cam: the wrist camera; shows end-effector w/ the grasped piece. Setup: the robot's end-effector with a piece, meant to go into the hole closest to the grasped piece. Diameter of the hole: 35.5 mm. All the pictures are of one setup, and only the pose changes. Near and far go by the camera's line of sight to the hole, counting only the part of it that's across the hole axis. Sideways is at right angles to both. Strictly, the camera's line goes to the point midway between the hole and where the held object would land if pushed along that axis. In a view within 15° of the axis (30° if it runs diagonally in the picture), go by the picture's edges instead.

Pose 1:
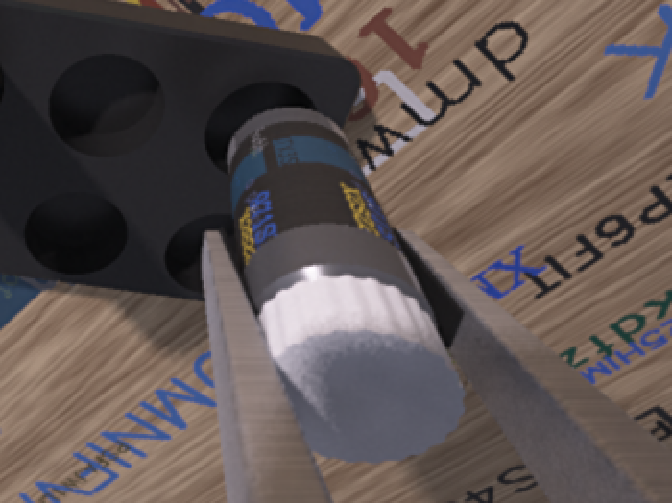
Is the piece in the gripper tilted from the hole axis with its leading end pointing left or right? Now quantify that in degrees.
9° right

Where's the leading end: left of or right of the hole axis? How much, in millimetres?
2.4 mm right

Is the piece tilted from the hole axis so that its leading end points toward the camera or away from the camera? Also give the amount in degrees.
7° away

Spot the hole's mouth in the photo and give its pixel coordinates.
[261, 133]

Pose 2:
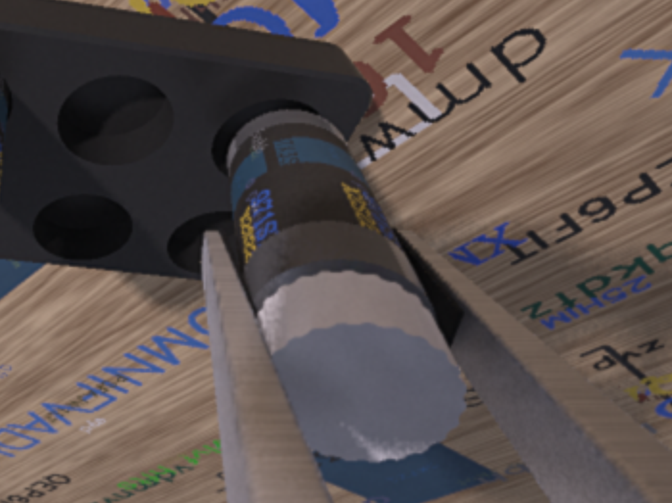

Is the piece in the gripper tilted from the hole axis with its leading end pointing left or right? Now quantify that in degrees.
4° right

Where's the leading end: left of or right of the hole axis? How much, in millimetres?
2.8 mm right

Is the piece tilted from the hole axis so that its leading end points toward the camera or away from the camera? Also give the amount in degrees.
17° away

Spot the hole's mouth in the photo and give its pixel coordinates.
[268, 144]

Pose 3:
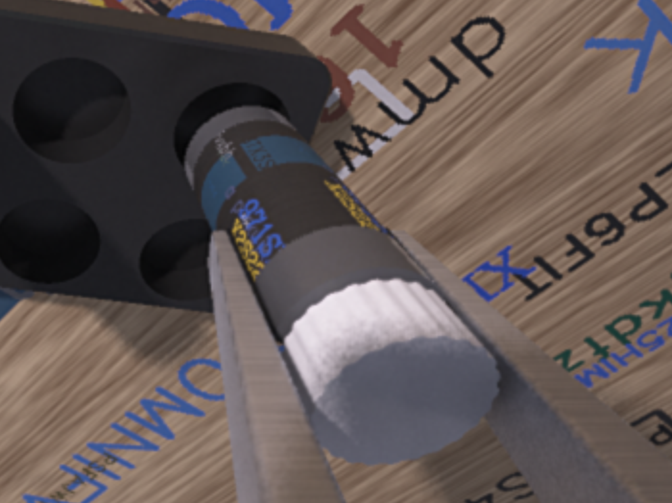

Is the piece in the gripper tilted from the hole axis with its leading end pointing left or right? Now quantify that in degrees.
3° left

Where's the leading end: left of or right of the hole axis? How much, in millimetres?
0.6 mm left

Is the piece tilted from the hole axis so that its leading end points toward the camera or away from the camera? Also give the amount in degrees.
2° toward

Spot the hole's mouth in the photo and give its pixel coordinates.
[231, 135]
